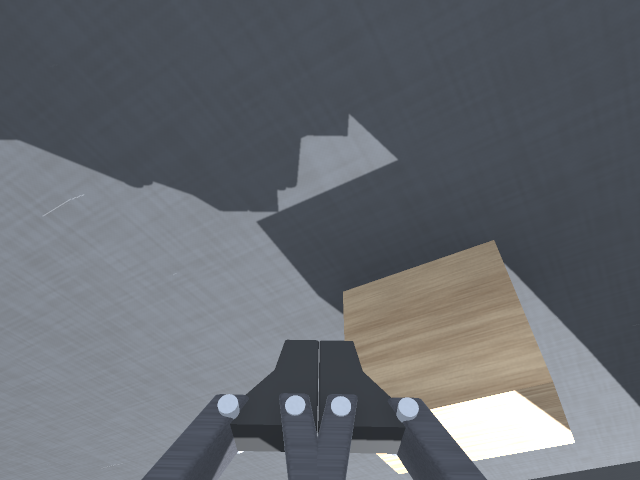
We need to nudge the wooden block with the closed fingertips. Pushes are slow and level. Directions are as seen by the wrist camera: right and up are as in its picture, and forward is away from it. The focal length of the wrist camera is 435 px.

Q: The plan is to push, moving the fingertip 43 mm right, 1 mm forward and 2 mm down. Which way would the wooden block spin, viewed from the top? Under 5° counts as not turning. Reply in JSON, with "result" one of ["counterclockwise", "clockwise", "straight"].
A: {"result": "clockwise"}

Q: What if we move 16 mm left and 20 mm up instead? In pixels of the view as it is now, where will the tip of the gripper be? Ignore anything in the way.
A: (261, 283)

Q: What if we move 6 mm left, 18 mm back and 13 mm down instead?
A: (294, 432)

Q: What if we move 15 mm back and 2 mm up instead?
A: (318, 363)
